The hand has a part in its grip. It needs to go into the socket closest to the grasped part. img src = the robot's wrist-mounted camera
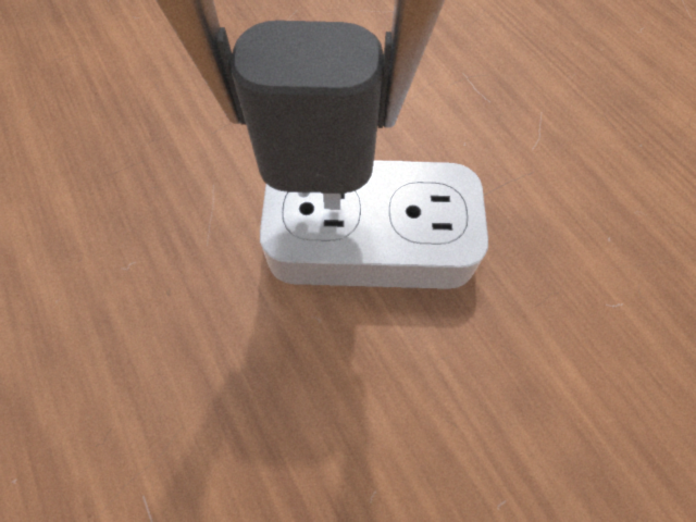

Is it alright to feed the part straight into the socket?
Yes. It's lined up and straight, so slide it straight in.

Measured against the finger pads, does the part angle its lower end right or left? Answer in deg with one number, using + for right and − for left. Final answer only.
0
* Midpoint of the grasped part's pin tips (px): (319, 193)
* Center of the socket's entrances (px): (321, 209)
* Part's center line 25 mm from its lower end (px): (315, 150)
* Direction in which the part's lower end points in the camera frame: [-0.01, 0.43, 0.90]
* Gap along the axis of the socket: 11 mm
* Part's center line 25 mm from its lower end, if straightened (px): (315, 150)
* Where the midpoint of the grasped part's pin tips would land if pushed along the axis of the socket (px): (320, 208)
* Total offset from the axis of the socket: 0 mm
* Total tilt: 0°
